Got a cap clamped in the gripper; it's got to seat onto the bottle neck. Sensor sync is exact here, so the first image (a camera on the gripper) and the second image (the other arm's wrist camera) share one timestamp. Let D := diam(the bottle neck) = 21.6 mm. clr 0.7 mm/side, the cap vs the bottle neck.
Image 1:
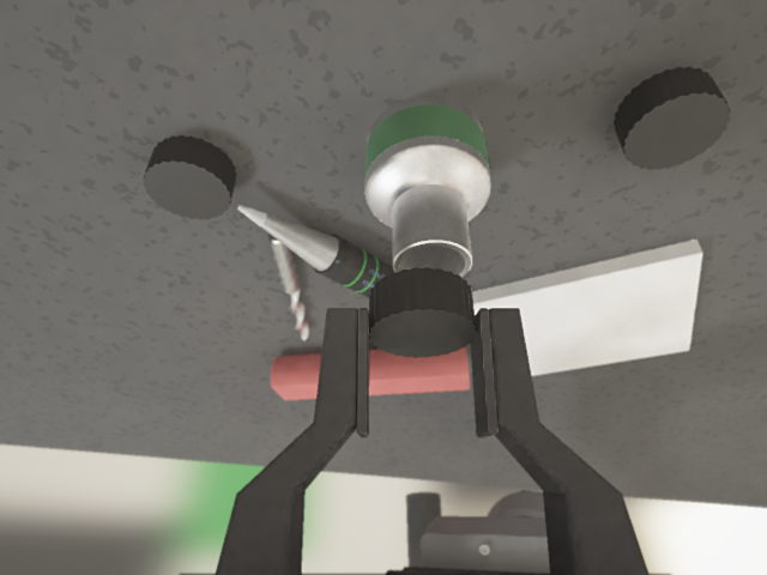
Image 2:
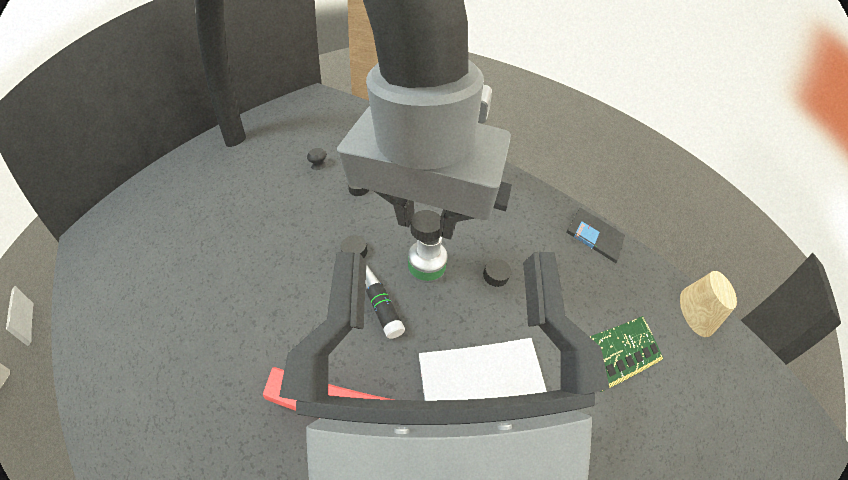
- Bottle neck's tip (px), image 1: x=432, y=265
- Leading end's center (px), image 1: x=420, y=296
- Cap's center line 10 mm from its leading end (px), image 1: x=422, y=330
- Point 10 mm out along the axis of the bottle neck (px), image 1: x=434, y=297
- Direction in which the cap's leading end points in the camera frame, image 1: [0.00, -0.84, 0.54]
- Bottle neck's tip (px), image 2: x=429, y=236
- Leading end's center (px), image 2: x=426, y=230
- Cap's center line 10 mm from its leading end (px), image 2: x=426, y=222
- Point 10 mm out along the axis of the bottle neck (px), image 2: x=430, y=228
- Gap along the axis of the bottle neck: 0.85 cm
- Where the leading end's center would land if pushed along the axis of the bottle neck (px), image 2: x=425, y=236
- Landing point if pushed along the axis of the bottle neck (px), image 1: x=419, y=270

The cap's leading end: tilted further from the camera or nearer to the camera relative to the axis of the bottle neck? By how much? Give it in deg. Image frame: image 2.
0°

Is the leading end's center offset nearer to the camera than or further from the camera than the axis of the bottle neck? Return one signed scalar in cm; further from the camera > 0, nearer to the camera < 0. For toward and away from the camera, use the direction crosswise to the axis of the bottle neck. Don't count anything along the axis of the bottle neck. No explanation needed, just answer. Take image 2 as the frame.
-0.11

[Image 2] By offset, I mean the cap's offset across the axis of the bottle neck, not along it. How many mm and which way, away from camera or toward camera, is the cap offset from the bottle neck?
1.1 mm toward the camera.
